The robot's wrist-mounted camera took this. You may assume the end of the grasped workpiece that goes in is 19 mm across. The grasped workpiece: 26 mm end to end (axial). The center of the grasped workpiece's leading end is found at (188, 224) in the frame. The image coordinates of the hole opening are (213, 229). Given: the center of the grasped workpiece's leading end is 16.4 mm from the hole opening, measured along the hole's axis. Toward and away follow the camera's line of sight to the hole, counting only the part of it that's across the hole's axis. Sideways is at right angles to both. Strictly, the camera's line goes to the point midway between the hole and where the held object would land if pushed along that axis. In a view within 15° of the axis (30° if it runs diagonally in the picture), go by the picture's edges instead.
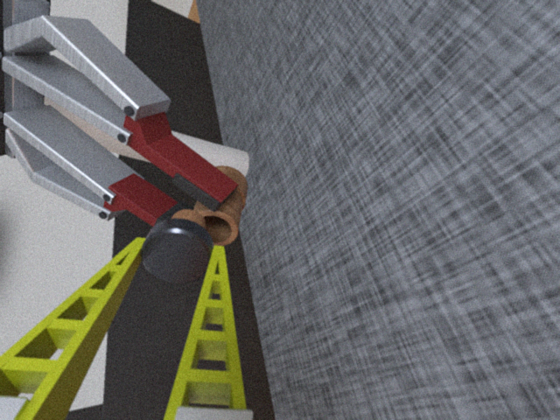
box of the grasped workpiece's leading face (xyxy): [171, 209, 205, 237]
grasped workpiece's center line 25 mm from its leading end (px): (176, 258)
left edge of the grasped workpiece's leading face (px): (171, 219)
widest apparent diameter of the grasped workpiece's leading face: 35 px
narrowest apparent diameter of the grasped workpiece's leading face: 28 px
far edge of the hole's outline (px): (209, 241)
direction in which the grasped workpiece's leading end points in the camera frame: [-0.08, -0.49, 0.87]
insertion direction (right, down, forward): [0.01, -0.63, 0.78]
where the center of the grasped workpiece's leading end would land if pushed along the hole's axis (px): (196, 202)
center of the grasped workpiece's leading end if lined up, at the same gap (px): (207, 251)
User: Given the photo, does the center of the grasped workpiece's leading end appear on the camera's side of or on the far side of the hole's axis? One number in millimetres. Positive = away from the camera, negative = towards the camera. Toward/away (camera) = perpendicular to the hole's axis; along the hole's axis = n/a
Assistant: -15.1
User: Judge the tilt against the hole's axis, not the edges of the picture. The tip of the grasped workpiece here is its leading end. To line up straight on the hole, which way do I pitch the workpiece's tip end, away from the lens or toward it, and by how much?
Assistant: Toward the lens, 10.8°
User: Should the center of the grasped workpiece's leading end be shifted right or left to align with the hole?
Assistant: right
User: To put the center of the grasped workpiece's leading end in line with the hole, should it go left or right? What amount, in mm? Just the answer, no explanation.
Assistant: right, 12.3 mm
